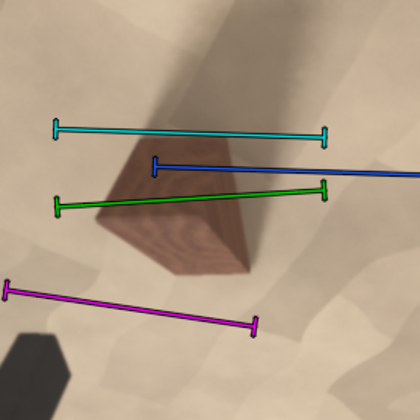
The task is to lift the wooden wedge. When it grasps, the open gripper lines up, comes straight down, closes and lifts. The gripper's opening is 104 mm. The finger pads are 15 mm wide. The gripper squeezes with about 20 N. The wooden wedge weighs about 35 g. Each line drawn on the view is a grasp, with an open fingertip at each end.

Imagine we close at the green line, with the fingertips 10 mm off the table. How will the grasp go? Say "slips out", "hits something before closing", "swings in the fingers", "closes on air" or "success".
success
